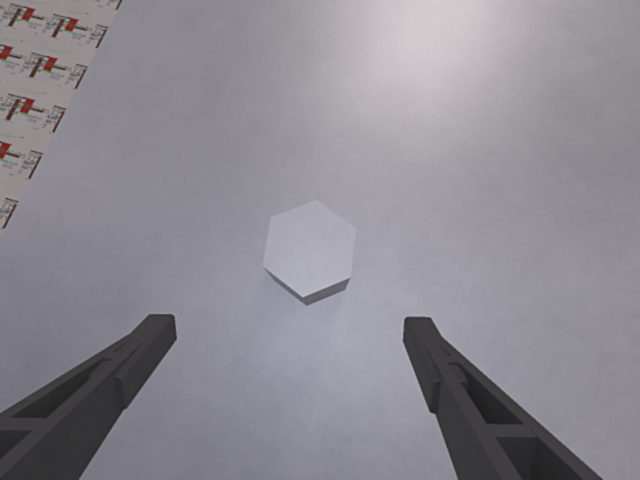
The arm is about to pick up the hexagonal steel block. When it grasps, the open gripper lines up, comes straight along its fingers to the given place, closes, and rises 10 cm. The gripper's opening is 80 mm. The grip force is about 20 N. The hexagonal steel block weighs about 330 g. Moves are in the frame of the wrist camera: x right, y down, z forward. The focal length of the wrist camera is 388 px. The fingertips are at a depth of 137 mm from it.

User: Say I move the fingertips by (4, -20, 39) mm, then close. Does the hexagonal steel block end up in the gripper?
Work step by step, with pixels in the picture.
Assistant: Open fingertips: (216, 264) and (393, 266)
Their height above the table: 19 mm
Way in: clear.
The fingers overlap it by 24 mm from their tips.
Width at the pads: 36 mm
Once gripped, the pads press on it head-on.
Weight: about 330 g
Center of mass: (311, 256)
The pads can hold that.
Answer: Yes
